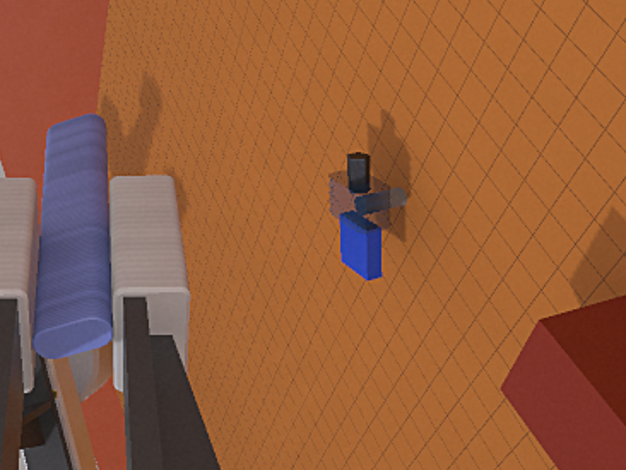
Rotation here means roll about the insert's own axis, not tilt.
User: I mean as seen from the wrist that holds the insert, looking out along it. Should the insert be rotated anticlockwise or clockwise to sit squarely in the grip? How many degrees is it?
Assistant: clockwise, 19 degrees
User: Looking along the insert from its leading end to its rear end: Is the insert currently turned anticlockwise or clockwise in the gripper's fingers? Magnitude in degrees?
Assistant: clockwise, 19 degrees
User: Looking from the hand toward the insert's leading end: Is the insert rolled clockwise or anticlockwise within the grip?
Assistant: anticlockwise
